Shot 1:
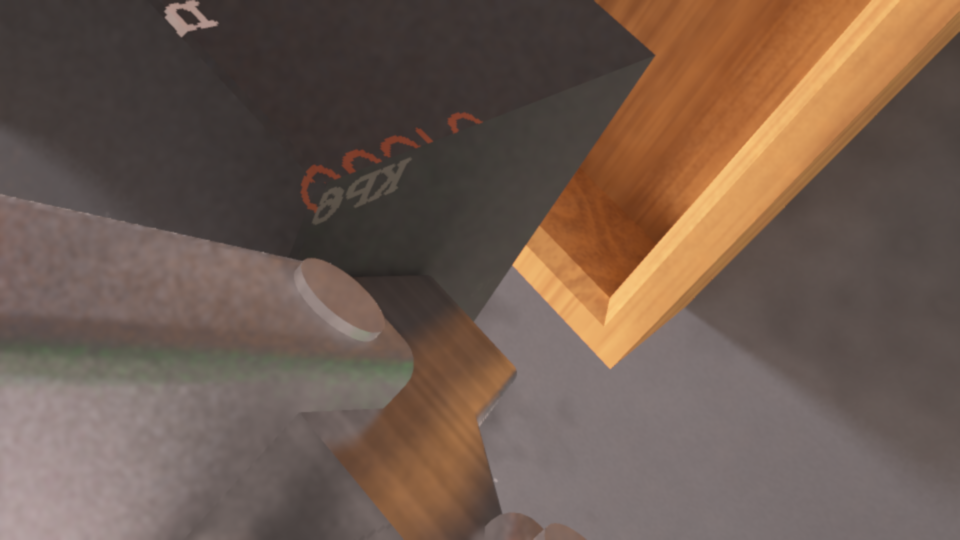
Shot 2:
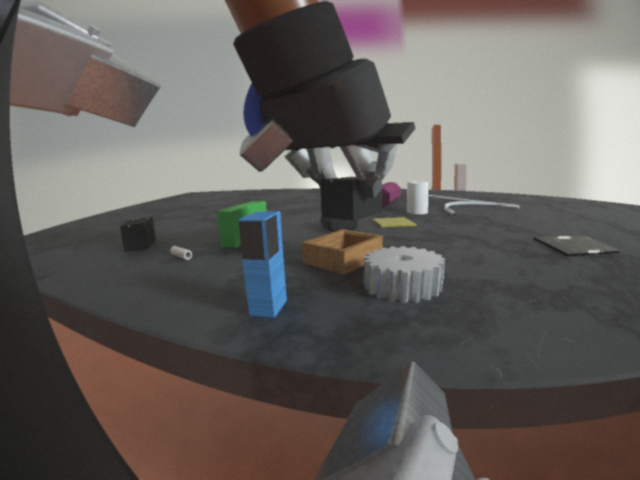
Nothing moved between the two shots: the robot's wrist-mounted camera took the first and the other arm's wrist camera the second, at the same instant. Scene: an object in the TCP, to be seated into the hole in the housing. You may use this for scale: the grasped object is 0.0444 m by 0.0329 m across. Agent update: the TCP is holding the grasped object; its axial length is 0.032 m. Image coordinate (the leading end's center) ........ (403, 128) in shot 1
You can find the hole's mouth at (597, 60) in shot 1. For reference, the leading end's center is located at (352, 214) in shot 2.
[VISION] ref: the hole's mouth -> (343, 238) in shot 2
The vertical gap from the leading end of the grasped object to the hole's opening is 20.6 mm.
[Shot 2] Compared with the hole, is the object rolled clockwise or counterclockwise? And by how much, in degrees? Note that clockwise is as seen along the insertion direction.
Counterclockwise, 1 degree

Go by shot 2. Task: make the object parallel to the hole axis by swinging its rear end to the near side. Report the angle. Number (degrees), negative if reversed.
0

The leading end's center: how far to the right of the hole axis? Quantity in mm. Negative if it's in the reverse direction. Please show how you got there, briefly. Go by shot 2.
Leading end at (352, 214), hole at (343, 238)
Gap along the axis ≈ 20.6 mm
Pushed straight in, it lands at (353, 237)
Its miss has a component of 9.6 px right
Scale that way ≈ 1.14 px/mm
Offset = 9.6 / 1.14 = 8.4 mm
Answer: 8.4

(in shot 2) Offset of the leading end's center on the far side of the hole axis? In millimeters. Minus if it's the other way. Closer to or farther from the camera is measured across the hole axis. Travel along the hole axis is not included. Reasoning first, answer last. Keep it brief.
Shot 2: leading end at (352, 214), hole at (343, 238)
Shot 1: leading end at (403, 128), hole at (597, 60)
Let g be the gap along the axis, d the offset away from shot 2's camera, and s the offset to the right in shot 2
s ≈ 8.4 mm
In shot 2 it looks 20.6 mm out along the axis: 0.97 g + 0.26 d = 20.6
In shot 1 it looks 0.0 mm across the axis (down is positive): 0.94 d - 0.33 s = 0.0
Solving: g = 20.4 mm, d = 2.9 mm
Answer: 2.9
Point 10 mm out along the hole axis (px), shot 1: (541, 80)
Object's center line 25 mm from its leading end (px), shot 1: (170, 212)
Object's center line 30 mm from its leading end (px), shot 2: (351, 180)
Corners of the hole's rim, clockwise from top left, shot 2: (311, 241), (343, 231), (373, 236), (342, 248)
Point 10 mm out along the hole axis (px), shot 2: (343, 227)
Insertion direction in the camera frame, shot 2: [0.04, 0.97, 0.26]
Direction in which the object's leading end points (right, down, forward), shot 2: [0.04, 0.97, 0.25]
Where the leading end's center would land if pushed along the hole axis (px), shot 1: (533, 83)
